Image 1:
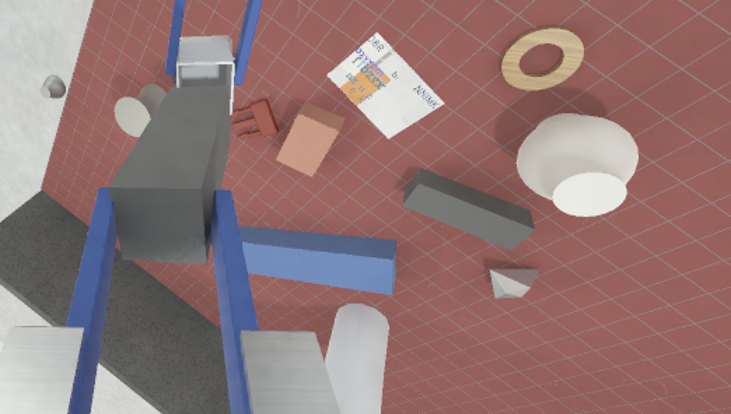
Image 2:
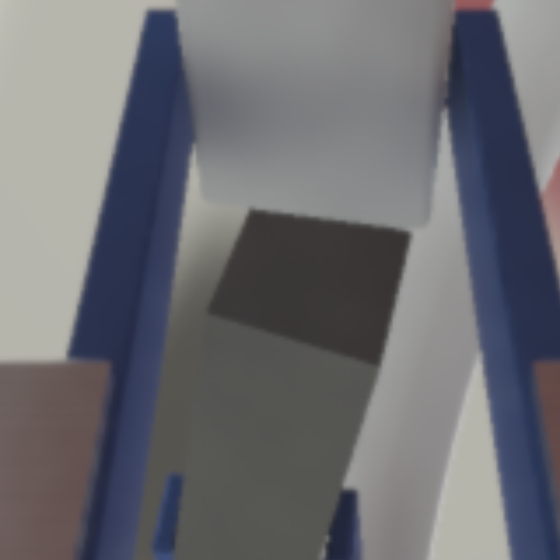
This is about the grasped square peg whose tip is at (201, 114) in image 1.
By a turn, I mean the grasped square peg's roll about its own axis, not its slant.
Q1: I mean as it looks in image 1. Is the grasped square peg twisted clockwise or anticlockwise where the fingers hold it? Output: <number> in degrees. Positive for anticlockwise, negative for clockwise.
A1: 7.4
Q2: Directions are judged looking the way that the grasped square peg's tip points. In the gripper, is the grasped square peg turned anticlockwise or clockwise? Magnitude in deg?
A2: 7.4° anticlockwise
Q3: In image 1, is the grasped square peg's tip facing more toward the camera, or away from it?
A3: away
